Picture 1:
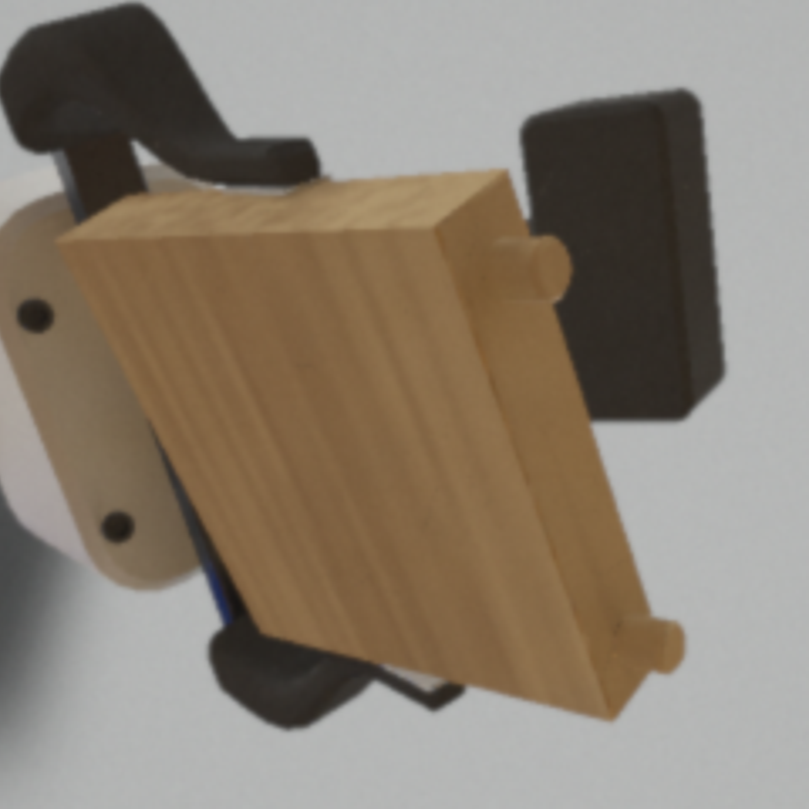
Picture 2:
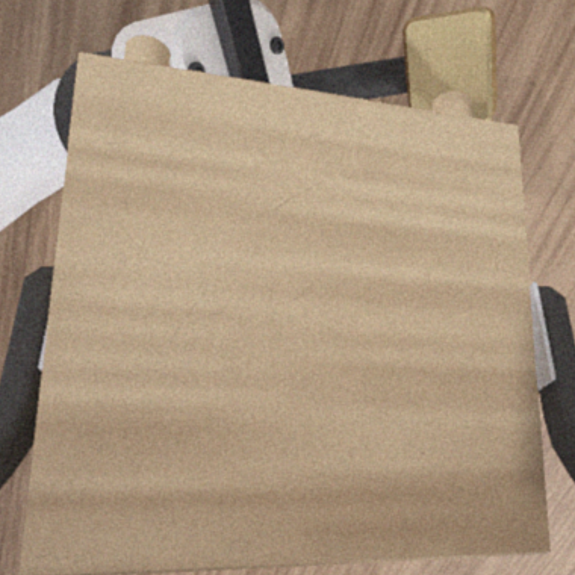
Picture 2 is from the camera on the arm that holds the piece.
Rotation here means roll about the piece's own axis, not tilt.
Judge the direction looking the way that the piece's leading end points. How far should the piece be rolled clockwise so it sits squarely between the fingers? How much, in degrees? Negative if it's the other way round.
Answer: -9
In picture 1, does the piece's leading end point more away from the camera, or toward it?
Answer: Toward
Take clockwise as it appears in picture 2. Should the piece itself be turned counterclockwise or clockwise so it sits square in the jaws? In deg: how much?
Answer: Counterclockwise, 9°
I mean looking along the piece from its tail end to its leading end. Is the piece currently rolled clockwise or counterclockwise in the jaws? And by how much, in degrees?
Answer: Clockwise, 9°
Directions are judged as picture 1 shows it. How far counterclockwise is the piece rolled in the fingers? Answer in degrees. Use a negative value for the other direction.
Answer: 9
